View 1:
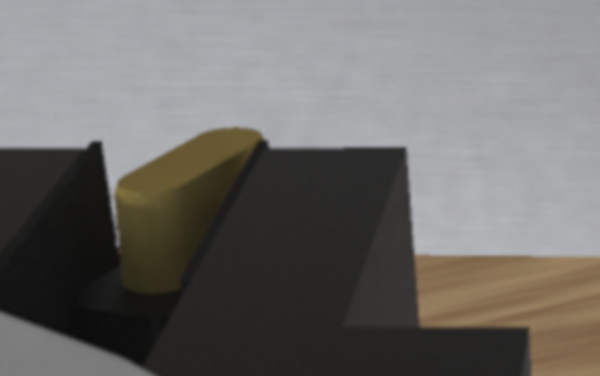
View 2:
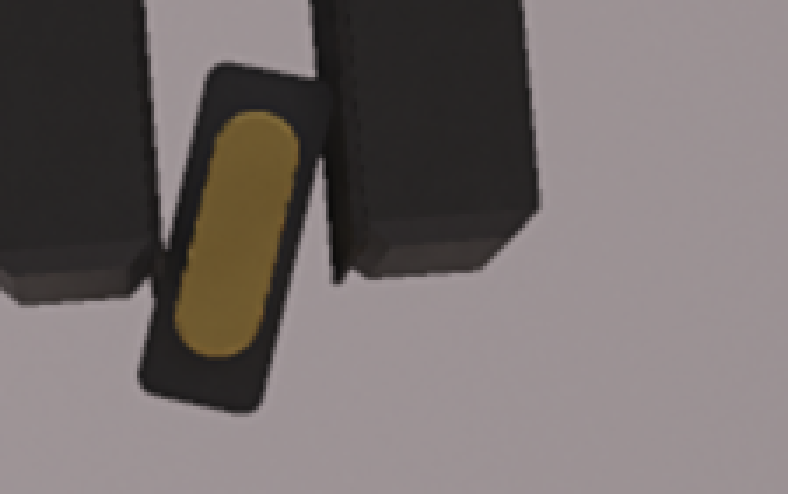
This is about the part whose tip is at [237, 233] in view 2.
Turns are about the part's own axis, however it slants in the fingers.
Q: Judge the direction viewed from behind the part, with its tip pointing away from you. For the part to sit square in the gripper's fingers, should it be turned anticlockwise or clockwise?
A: clockwise
